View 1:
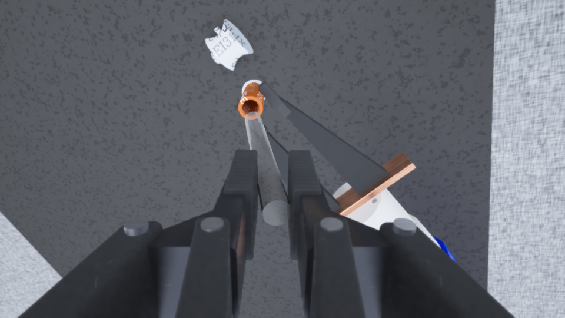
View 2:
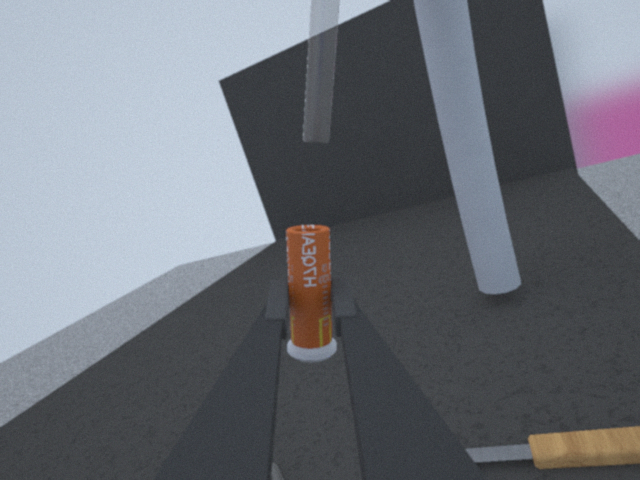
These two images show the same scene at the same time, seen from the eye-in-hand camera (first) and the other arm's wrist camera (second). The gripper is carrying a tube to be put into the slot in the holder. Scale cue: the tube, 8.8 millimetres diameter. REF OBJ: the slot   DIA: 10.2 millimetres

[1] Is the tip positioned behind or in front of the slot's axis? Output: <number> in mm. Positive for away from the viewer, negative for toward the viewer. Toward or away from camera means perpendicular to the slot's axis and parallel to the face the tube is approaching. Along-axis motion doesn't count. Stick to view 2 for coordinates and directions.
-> -0.5

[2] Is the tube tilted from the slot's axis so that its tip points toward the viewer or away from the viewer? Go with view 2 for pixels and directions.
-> away

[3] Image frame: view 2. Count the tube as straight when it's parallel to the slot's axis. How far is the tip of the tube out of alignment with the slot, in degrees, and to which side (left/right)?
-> 5.6 degrees, left

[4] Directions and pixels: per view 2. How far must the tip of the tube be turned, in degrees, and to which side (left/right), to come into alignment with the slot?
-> 5.6 degrees, right
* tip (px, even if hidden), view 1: (252, 119)
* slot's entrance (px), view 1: (250, 108)
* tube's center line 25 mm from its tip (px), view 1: (257, 135)
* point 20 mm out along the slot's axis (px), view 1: (248, 117)
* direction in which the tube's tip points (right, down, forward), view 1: [-0.17, -0.41, 0.90]
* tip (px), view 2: (315, 142)
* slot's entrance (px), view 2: (307, 228)
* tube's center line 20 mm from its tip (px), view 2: (320, 79)
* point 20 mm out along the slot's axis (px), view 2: (305, 171)
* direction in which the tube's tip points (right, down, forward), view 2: [-0.07, 0.95, 0.29]
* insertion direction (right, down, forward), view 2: [0.03, 0.98, 0.20]
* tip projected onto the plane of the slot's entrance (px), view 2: (318, 228)
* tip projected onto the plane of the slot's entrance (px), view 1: (255, 105)
